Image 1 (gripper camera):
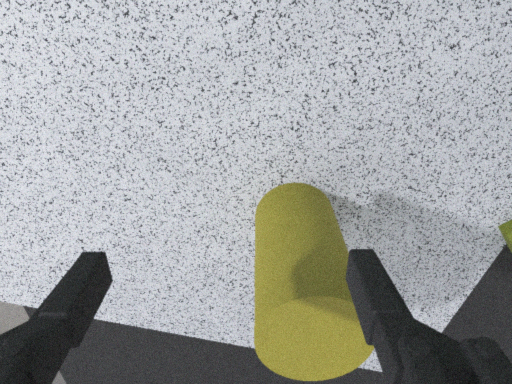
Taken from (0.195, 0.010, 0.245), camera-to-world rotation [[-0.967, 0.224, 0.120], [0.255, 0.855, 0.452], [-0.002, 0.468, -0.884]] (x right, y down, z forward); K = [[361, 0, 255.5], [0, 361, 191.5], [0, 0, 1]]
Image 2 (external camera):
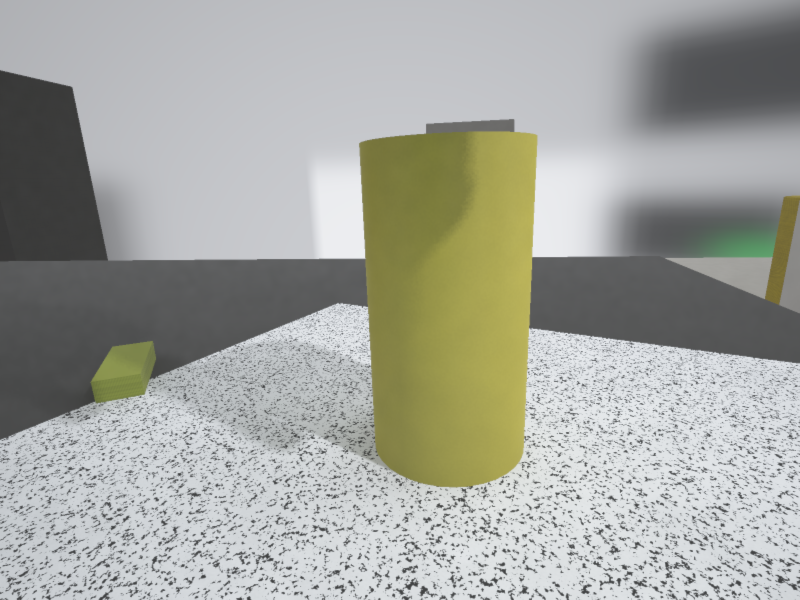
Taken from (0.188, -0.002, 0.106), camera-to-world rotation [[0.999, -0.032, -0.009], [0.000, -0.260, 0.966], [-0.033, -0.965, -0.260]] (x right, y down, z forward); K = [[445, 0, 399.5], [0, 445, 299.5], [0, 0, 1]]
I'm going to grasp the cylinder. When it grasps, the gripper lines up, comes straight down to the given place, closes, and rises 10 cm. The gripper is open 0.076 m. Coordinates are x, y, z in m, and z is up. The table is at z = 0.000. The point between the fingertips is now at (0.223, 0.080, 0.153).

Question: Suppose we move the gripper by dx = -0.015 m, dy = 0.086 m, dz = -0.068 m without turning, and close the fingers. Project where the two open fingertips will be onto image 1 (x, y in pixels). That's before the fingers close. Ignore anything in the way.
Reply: (237, 298) and (366, 296)

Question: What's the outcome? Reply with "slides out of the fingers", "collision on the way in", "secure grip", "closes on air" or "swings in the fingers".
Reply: secure grip

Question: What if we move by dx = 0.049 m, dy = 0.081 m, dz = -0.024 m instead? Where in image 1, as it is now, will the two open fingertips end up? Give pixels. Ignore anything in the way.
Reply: (107, 378) and (260, 377)
